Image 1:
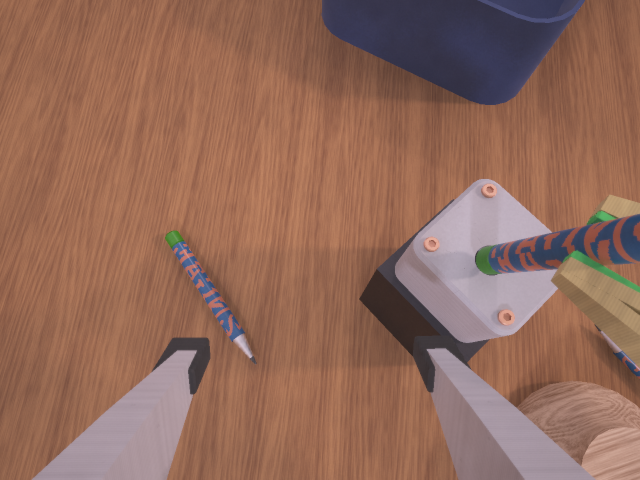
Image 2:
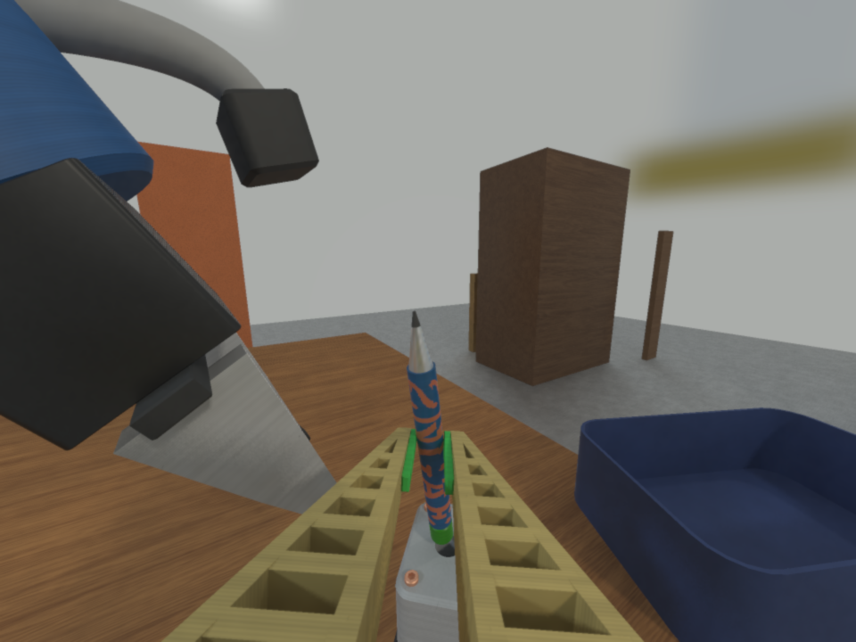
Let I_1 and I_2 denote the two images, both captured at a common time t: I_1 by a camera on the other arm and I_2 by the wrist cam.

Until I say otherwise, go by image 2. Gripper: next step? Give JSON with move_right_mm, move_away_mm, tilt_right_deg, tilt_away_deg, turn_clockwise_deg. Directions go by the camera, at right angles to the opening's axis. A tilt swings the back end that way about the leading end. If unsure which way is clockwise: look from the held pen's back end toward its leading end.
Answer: {"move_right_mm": 2.1, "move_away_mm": -1.0, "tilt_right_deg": 5, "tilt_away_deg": 10, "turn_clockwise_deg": 0}
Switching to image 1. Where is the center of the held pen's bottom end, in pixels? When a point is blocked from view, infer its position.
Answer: [487, 260]
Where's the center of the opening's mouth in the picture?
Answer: [490, 260]
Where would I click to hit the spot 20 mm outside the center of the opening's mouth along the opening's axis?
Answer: [518, 242]
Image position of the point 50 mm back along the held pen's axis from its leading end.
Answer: [610, 242]
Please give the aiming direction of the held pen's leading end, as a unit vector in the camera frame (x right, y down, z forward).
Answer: [-0.08, 0.10, 0.99]
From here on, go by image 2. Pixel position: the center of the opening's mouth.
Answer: [447, 545]
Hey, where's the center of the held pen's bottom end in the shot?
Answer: [442, 534]
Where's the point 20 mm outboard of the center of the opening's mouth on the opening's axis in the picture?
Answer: [448, 499]
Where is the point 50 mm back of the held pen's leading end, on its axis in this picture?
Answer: [428, 428]
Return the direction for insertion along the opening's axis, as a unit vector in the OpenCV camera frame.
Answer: [0.00, 0.98, 0.20]
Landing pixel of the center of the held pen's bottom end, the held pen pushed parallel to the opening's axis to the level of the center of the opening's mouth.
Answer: [442, 542]
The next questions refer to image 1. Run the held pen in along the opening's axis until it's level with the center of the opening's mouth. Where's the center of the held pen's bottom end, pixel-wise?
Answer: [483, 263]
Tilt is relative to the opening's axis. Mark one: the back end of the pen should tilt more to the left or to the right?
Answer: left
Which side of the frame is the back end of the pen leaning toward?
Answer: Right
